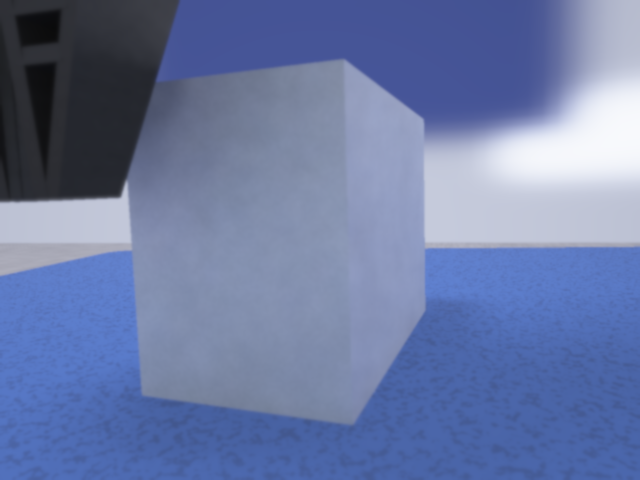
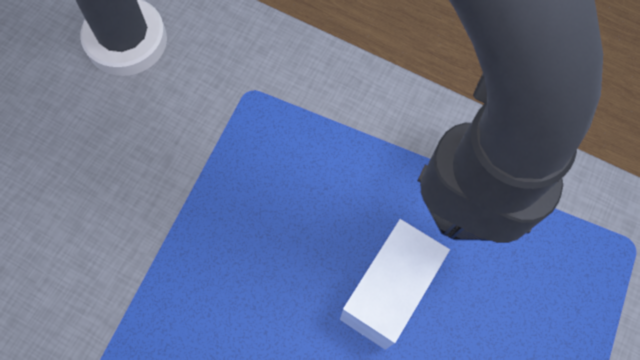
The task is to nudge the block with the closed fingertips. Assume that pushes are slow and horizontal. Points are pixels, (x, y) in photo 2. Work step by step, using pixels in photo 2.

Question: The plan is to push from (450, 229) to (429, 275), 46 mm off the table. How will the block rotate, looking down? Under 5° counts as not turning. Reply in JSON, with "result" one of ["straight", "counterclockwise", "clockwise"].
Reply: Center of mass: (392, 286)
Looking along the push, its line passes 26 mm left of the center of mass.
Pushing on the left turns it clockwise.
Answer: {"result": "clockwise"}
